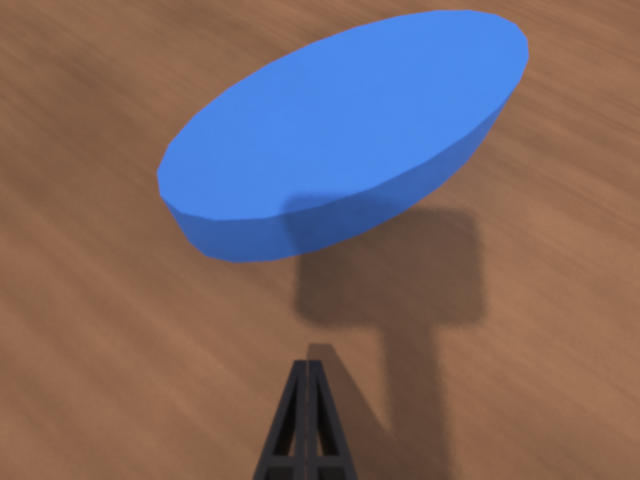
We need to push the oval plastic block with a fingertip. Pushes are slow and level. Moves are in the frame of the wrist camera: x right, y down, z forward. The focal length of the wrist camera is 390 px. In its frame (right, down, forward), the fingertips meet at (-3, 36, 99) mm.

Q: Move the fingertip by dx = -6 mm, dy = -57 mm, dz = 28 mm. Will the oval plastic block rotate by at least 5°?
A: Yes.

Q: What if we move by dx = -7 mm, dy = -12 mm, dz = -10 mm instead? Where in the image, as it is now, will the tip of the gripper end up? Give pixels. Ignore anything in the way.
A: (274, 347)

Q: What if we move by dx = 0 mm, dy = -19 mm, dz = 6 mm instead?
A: (307, 305)
